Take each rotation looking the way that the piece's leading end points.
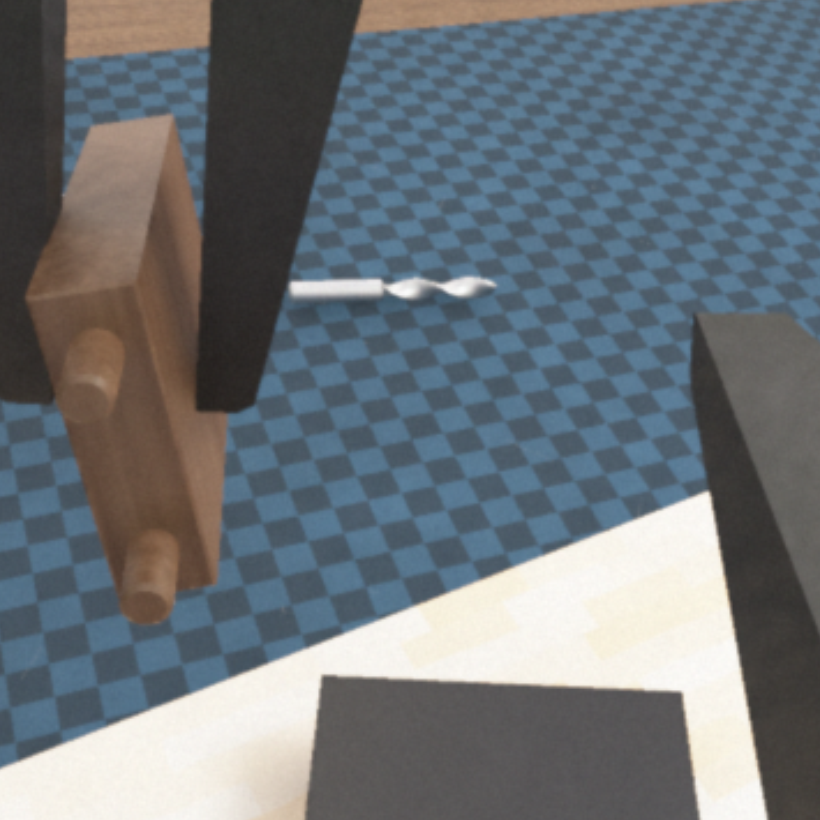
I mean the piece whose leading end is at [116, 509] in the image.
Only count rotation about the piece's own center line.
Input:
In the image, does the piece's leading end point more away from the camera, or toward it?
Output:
toward
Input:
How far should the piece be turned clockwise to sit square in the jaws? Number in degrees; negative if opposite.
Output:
-14
